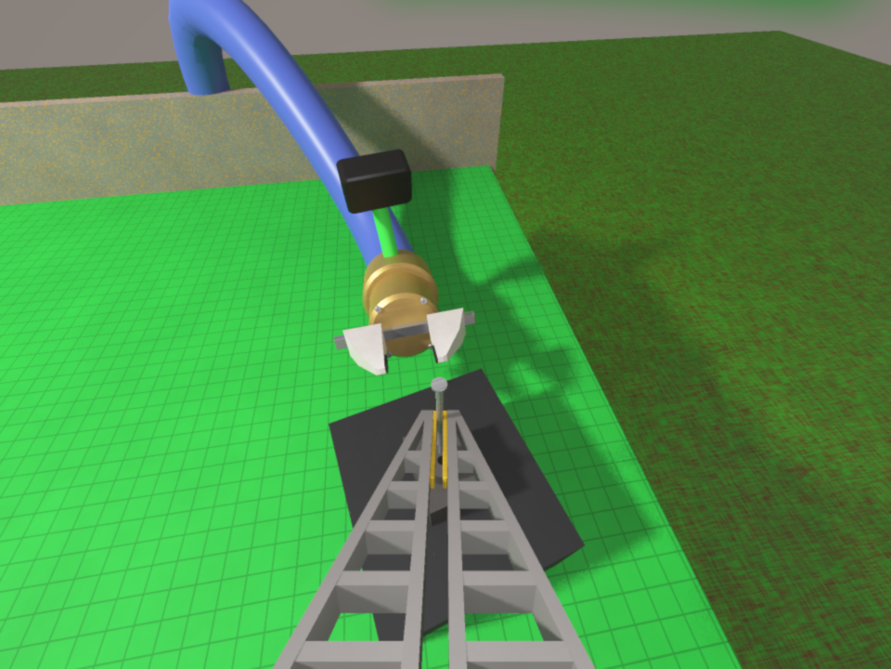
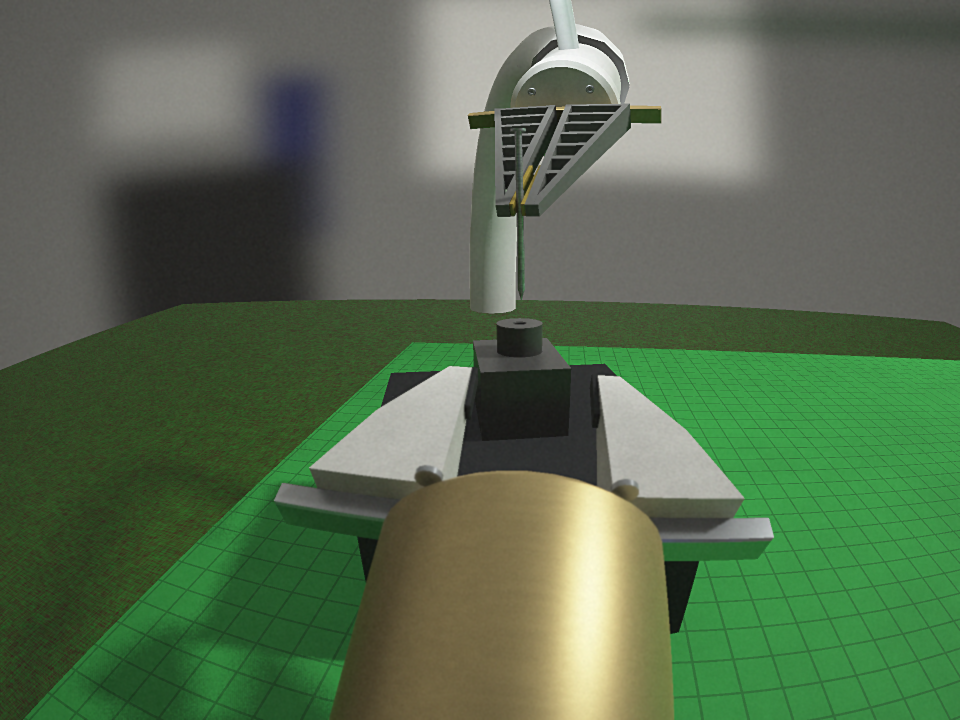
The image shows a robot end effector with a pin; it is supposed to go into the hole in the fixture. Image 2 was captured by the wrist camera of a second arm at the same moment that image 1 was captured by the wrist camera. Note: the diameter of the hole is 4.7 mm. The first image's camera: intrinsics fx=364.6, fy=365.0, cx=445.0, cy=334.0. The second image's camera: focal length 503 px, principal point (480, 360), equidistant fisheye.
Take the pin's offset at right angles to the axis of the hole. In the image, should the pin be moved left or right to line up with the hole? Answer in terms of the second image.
Left

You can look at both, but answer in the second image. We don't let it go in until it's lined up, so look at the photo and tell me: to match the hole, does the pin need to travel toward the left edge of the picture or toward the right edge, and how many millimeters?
Toward the left edge, 0.8 mm
